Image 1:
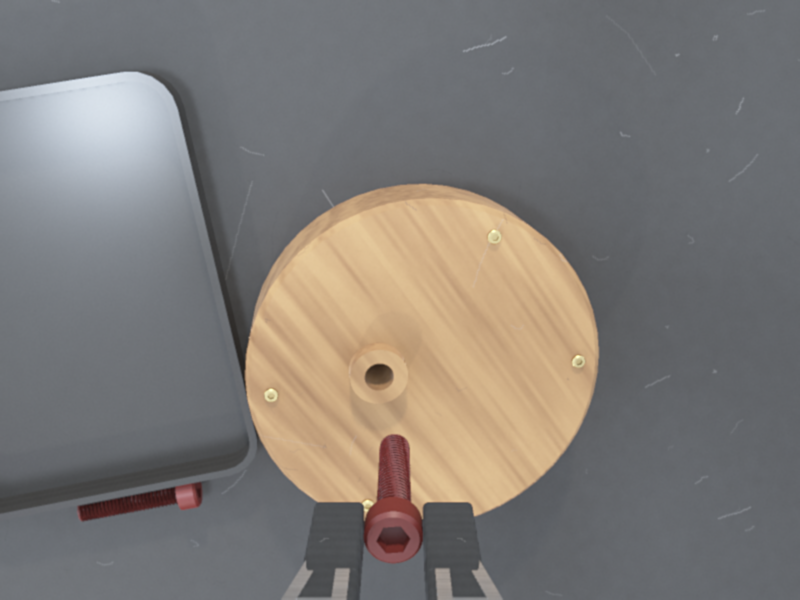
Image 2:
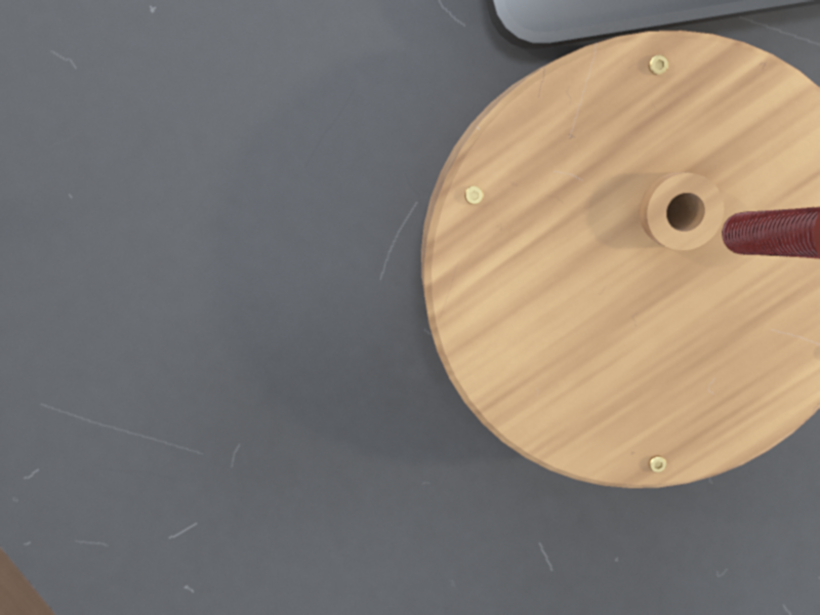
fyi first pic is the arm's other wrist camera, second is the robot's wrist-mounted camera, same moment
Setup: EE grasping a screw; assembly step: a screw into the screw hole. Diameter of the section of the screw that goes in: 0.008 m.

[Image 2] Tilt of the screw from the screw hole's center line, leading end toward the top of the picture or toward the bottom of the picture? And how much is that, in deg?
down, 7 deg
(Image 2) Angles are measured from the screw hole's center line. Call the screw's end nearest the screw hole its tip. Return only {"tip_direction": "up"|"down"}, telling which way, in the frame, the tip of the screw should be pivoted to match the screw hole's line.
{"tip_direction": "up"}
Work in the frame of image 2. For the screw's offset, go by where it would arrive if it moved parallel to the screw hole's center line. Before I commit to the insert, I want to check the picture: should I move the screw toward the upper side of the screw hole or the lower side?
Move it toward the upper side in the picture.
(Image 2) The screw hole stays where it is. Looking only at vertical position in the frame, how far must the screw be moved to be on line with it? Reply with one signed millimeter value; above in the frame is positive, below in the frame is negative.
+1 mm
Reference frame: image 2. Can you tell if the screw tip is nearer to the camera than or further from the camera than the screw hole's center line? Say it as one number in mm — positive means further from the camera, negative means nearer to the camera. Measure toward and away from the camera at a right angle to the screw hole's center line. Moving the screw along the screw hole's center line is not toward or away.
-3
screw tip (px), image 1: x=394, y=446
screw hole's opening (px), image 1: x=379, y=377
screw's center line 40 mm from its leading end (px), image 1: x=393, y=539
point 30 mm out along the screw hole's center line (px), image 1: x=390, y=423
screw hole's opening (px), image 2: x=685, y=212
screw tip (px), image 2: x=741, y=233
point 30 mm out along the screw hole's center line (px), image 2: x=742, y=226
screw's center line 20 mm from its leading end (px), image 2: x=801, y=232
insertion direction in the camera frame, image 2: [-0.01, -0.22, 0.98]
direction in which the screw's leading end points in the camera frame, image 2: [-0.04, -0.09, 0.99]
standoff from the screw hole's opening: 37 mm
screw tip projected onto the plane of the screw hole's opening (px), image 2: x=671, y=213
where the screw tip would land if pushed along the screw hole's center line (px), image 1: x=380, y=386
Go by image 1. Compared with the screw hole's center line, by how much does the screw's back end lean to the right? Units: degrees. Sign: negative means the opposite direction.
-7
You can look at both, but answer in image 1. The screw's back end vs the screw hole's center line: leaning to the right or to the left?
left
